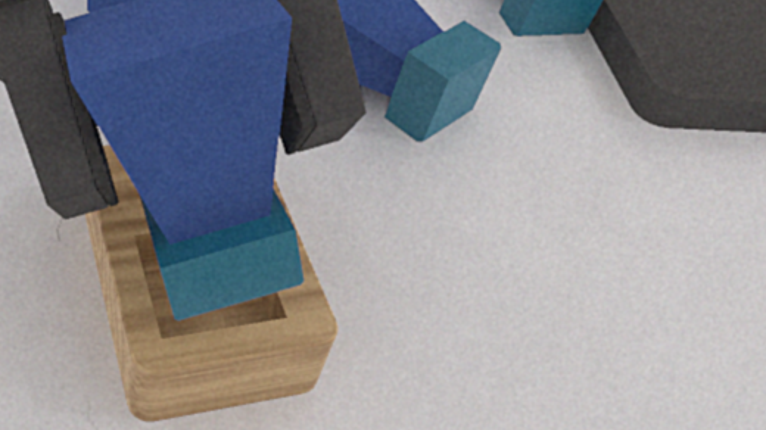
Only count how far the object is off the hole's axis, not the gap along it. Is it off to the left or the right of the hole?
right

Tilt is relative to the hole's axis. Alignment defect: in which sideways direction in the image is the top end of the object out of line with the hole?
Left

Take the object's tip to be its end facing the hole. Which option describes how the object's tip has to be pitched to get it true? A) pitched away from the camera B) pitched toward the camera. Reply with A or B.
A

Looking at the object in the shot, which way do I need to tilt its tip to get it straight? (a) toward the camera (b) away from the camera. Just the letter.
b

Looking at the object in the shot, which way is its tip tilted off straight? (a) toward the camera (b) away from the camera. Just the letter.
a

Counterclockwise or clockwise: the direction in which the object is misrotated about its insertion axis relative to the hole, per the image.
clockwise

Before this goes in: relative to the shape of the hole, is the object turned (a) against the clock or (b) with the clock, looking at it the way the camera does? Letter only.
b

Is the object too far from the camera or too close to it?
Too close to the camera, by 6 mm.

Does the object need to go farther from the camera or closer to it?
Farther from the camera, by 6 mm.
